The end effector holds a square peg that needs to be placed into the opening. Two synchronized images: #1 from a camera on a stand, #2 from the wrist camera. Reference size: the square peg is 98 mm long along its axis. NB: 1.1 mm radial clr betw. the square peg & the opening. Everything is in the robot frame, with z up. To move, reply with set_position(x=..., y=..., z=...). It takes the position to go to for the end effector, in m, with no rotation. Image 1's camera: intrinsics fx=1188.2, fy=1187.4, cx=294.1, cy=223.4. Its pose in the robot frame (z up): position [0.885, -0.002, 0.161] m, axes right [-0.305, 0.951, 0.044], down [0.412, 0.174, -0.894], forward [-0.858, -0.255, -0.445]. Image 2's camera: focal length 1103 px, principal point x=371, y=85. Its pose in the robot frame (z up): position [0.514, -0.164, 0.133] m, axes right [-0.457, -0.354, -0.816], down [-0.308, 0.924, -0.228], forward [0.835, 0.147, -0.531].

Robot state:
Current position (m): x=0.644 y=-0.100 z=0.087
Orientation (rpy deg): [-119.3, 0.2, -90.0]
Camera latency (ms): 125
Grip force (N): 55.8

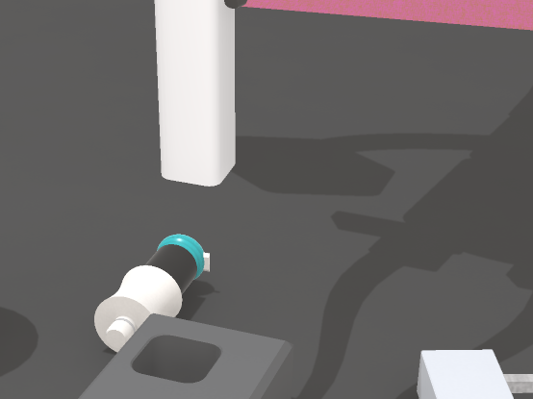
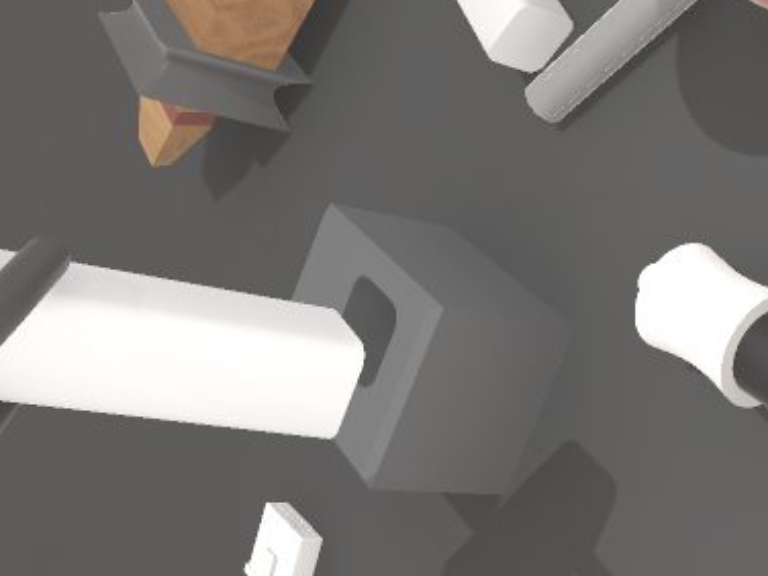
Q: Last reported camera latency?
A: 125 ms
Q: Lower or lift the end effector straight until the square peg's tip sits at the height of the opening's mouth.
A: set_position(x=0.644, y=-0.100, z=0.057)
